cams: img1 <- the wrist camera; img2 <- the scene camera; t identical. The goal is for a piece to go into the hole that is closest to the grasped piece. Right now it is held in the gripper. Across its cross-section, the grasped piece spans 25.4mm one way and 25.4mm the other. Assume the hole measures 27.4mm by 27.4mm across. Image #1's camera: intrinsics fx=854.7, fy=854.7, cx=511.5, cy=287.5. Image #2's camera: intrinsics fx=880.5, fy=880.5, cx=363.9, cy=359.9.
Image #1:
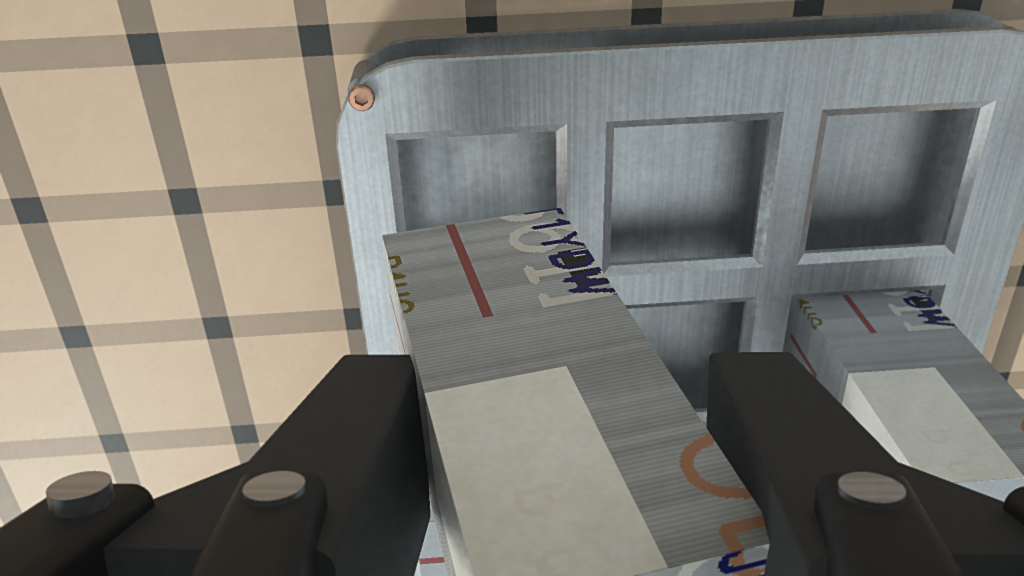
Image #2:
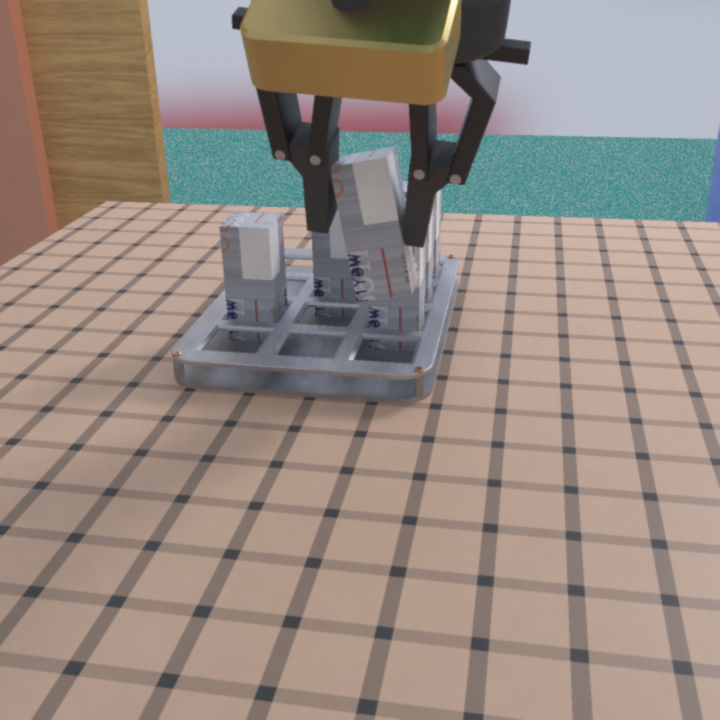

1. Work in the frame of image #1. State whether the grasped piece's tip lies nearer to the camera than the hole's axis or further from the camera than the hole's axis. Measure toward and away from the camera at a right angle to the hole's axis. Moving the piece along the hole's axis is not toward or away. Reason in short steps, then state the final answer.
Image #1: leading end at (477, 296), hole at (481, 210)
Image #2: leading end at (388, 289), hole at (386, 347)
Let g be the gap along the axis, d the offset away from image #1's camera, and s the offset to the right in image #1
s ≈ -1.5 mm
In image #1 it looks 12.5 mm out along the axis: 0.44 g + 0.9 d + 0.01 s = 12.5
In image #2 it looks 27.1 mm out along the axis: 0.91 g + 0.42 d + 0.06 s = 27.1
Solving: g = 30.3 mm, d = -0.9 mm
Answer: nearer
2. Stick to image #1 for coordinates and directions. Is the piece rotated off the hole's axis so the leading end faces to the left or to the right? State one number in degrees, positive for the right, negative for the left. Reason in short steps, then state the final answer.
Leading end at (477, 296)
30 mm back along its center line: (533, 431)
If it were straight, that would be at (486, 431)
The difference has a component of 46.7 px to the right
At about 8.48 px/mm, that's 46.7 / 8.48 = 5.5 mm
Its back end leans asin(5.5 / 30) = 11° that way, so its leading end points to the left
Answer: -11
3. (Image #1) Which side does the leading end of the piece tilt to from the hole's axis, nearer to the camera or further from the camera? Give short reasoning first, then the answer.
If it were straight, the piece would be seen about 32° from end-on
It's seen about 35° from end-on
Its back end leans 35 - 32 = 3° further from the camera, so its leading end points nearer to the camera
Answer: nearer
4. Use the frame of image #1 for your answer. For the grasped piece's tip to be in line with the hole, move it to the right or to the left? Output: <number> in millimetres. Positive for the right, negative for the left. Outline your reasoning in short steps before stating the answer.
Leading end at (477, 296), hole at (481, 210)
Gap along the axis ≈ 30.5 mm
Pushed straight in, it lands at (471, 205)
Its miss has a component of 8.7 px to the left
Scale that way ≈ 5.62 px/mm
Offset = 8.7 / 5.62 = 1.5 mm
Answer: 1.5
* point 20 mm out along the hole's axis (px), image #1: (485, 266)
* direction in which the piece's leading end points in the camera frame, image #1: [-0.25, -0.53, 0.81]
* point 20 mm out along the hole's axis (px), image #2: (385, 309)
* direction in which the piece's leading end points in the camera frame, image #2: [0.19, 0.91, 0.36]
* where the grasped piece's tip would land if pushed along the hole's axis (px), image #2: (389, 349)
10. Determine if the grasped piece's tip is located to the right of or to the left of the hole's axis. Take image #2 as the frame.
right
